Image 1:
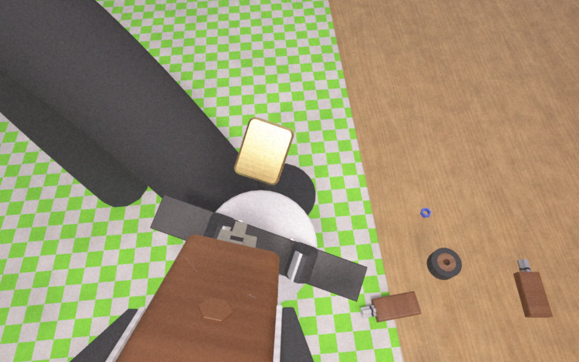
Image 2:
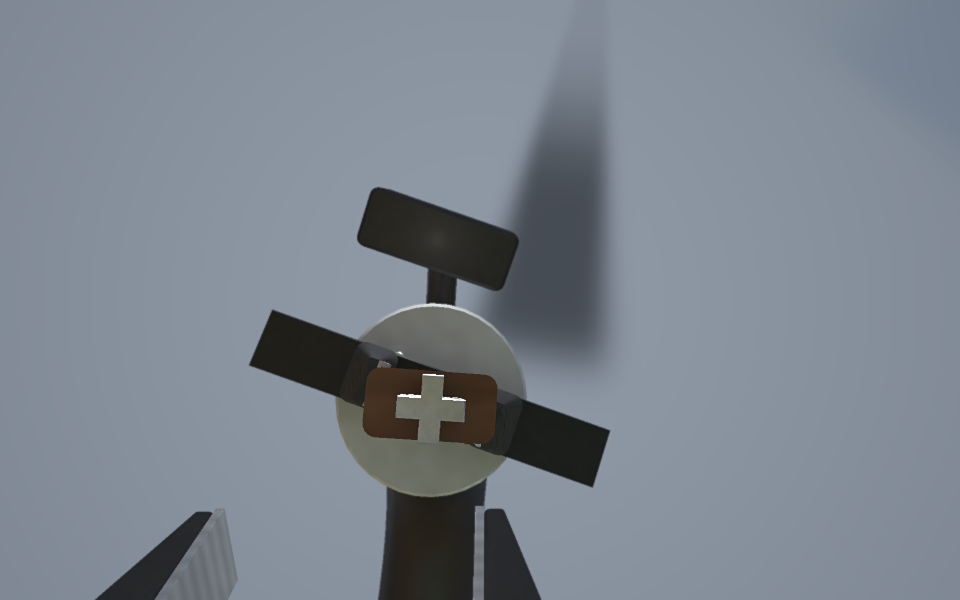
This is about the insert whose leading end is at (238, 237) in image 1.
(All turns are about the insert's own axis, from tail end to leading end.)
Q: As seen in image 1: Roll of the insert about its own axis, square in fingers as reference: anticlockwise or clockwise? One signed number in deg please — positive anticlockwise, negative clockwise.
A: -15.5
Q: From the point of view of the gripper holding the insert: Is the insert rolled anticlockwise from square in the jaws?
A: No
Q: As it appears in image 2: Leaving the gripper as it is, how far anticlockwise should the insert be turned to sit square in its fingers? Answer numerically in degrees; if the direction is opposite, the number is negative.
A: -15.5
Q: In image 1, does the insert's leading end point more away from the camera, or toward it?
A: Away
